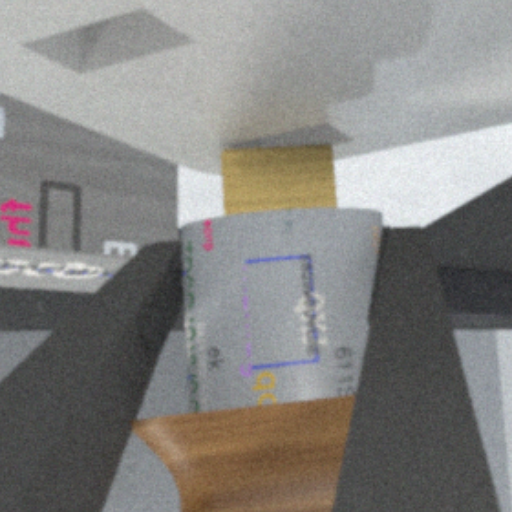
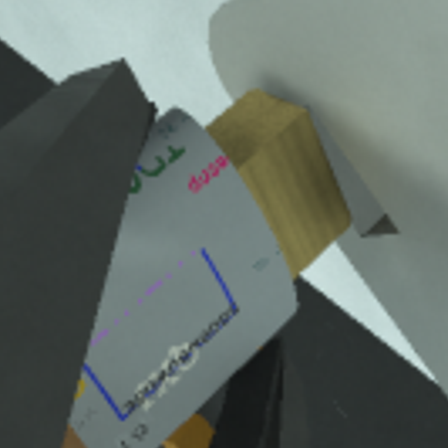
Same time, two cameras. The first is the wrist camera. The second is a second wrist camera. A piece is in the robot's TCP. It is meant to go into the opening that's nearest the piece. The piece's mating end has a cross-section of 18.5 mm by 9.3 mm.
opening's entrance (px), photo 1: (292, 142)
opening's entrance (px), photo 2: (336, 173)
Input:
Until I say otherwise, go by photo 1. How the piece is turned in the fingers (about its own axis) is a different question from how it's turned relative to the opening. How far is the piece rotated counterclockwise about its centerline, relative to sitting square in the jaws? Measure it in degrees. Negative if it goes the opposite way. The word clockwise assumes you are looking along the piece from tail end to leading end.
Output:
-11.2
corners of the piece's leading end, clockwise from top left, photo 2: (257, 88), (307, 110), (352, 218), (304, 195)
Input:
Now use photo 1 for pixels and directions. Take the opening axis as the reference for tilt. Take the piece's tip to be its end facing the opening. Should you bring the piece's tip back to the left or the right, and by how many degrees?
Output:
The right, 2.1°
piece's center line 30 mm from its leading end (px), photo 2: (118, 324)
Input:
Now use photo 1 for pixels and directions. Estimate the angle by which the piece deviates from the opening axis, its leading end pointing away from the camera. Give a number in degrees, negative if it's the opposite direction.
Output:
-0.7
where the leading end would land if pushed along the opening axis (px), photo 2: (311, 150)
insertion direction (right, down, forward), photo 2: [0.62, -0.62, 0.48]
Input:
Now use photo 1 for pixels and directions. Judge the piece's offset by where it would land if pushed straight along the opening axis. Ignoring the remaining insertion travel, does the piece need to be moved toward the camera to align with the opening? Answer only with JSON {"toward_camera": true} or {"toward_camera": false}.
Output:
{"toward_camera": true}
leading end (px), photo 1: (279, 154)
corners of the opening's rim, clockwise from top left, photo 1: (228, 144), (326, 122), (354, 140), (261, 160)
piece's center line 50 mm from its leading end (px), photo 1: (299, 447)
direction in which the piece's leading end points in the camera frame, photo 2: [0.62, -0.64, 0.45]
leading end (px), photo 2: (306, 155)
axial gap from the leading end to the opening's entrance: 1.0 mm
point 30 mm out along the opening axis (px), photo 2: (149, 339)
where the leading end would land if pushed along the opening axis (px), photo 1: (279, 149)
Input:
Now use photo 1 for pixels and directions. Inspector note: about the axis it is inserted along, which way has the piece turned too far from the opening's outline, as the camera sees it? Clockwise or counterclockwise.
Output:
clockwise
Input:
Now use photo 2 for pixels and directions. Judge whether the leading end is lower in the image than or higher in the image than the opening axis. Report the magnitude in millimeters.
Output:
higher, 4.0 mm
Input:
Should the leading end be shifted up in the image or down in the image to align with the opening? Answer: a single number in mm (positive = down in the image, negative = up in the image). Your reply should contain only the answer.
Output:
+4.0
